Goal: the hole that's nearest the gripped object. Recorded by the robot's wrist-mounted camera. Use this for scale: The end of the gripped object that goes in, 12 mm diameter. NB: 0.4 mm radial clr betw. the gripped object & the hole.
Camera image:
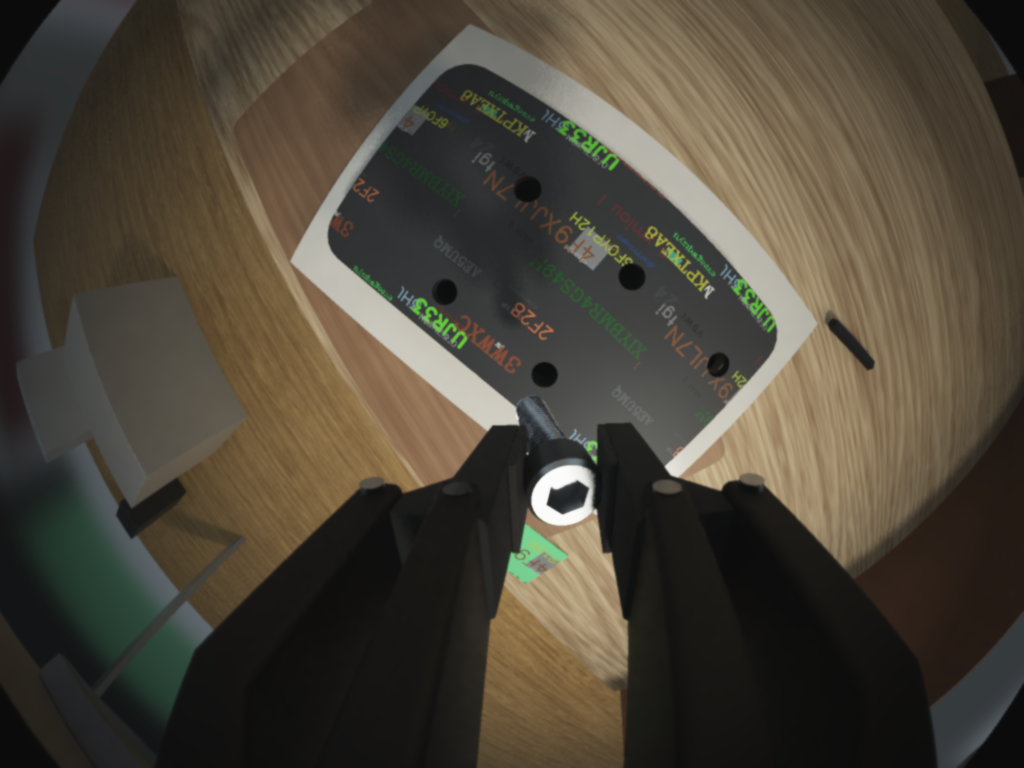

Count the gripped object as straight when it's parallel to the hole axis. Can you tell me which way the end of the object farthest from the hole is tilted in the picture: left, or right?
Right
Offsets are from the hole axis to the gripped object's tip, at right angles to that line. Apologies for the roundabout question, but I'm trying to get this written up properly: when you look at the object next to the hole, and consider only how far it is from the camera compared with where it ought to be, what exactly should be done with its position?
Move it closer to the camera
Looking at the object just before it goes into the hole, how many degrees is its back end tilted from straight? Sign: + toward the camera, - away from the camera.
+2°
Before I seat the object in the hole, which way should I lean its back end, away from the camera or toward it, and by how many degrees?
Away from the camera, by 2 degrees.
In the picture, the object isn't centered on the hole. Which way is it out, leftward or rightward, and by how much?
Leftward, 3.0 mm
